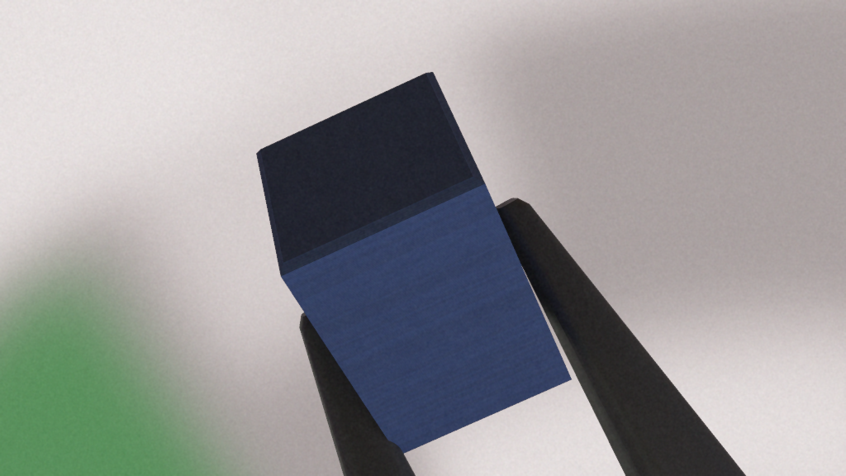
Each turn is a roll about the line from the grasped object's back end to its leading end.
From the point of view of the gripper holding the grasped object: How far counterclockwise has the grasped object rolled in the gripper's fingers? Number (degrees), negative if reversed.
13
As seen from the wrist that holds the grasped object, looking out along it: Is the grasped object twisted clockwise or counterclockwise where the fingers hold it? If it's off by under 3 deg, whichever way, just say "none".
counterclockwise
